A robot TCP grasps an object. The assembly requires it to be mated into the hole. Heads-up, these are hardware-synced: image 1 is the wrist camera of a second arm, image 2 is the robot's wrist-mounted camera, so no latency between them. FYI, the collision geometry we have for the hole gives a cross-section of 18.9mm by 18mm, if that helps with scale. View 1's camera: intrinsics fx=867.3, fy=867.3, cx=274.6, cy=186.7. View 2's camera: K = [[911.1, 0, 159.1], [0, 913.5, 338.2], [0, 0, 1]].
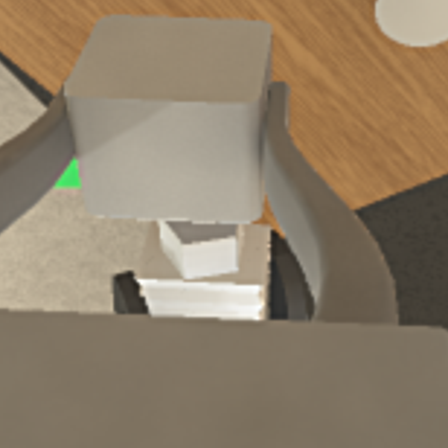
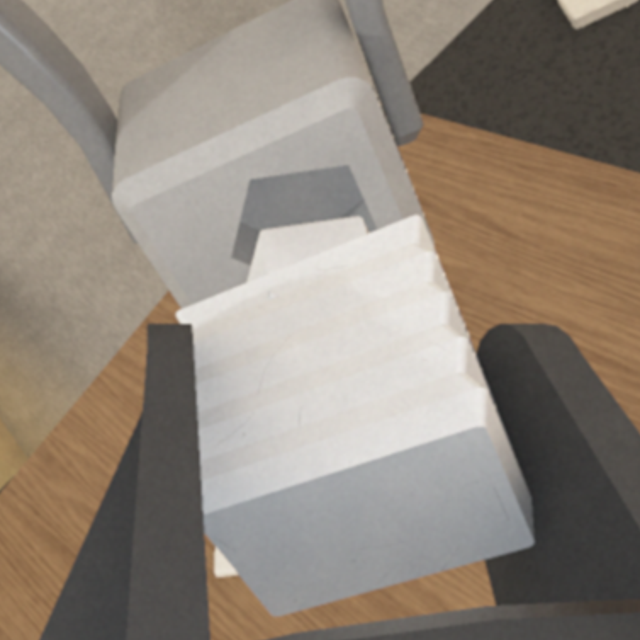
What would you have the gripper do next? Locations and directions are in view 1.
It's lined up and straight, so slide it straight in.
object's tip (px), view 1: [203, 218]
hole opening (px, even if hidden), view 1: [200, 180]
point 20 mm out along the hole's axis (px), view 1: [205, 253]
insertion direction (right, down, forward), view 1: [0.00, -0.78, -0.62]
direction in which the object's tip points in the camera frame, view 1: [0.00, -0.78, -0.62]
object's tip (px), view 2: [313, 274]
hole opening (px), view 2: [303, 227]
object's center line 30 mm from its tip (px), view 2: [355, 475]
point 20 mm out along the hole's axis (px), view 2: [325, 334]
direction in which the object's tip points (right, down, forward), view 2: [0.00, -0.66, 0.75]
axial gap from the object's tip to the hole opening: 9.8 mm
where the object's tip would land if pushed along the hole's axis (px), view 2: [303, 226]
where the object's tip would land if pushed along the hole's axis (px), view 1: [200, 180]
